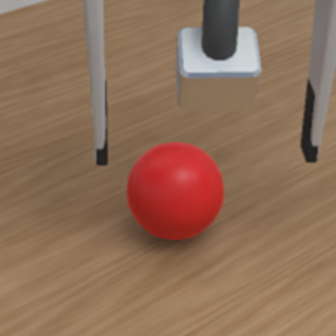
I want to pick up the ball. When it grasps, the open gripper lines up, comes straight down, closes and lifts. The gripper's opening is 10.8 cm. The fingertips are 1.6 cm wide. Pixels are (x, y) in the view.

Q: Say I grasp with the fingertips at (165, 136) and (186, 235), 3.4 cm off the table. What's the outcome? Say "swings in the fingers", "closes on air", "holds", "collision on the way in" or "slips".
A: holds
